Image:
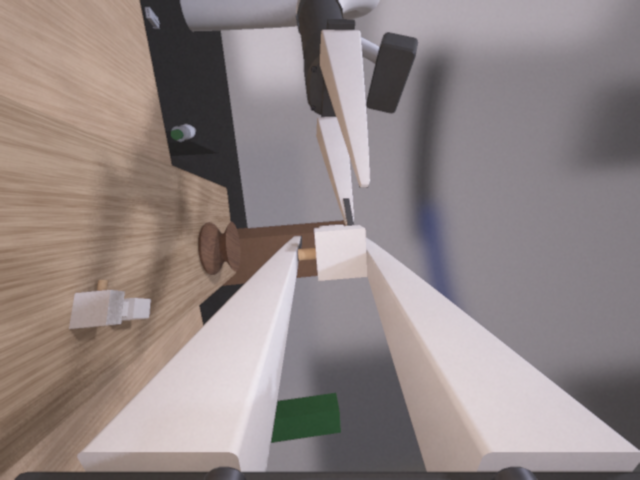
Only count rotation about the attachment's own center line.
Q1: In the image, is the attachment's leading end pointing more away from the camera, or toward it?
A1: away

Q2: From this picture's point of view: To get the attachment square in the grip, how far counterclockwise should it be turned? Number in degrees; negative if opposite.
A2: -4

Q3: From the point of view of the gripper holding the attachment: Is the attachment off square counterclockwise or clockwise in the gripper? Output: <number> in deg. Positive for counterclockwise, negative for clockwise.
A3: 4

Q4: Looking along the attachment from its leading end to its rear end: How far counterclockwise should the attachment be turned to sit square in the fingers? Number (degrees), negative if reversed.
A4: 4
